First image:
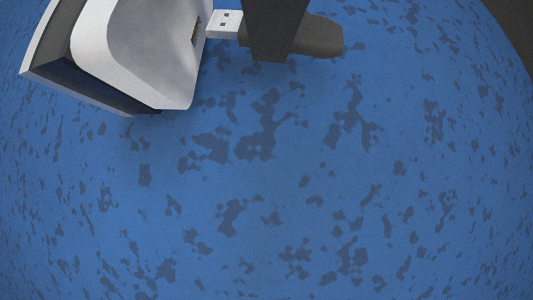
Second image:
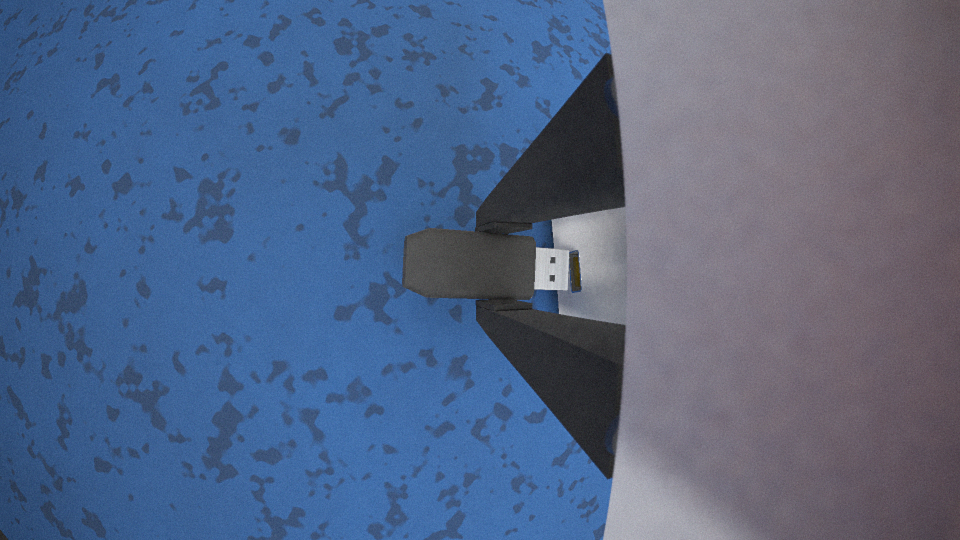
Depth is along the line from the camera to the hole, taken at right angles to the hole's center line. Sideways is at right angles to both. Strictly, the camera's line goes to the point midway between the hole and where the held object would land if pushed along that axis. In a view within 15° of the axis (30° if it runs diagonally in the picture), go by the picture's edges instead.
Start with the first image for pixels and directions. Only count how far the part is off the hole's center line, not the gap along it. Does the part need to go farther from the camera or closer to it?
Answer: Farther from the camera, by 3.3 mm.
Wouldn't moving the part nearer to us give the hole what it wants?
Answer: No
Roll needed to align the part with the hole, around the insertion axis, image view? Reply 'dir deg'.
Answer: ccw 9
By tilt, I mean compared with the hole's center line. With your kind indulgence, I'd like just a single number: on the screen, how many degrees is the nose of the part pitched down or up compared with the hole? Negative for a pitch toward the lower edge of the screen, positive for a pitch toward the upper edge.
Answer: +4°
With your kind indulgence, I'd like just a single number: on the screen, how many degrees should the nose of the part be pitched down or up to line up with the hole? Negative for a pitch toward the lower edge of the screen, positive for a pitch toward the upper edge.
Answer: -4°
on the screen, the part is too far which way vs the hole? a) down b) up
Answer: b
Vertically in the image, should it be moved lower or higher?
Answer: Lower
